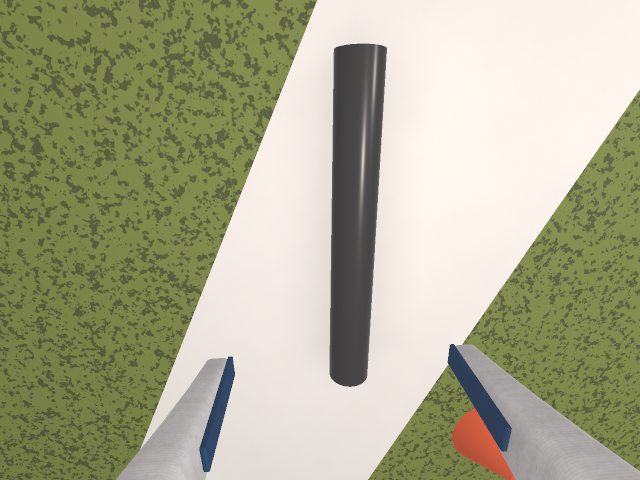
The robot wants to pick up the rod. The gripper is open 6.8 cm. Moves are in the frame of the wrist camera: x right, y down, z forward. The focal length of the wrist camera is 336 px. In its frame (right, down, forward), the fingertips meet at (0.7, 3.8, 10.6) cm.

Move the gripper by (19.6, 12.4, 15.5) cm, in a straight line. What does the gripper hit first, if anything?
Nothing

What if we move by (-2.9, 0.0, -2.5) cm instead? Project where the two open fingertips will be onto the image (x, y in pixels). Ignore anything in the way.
(84, 404) and (368, 387)

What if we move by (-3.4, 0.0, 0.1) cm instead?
(125, 364) and (341, 352)

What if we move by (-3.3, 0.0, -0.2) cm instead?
(125, 367) and (345, 355)

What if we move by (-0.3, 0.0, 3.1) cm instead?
(246, 336) and (412, 328)
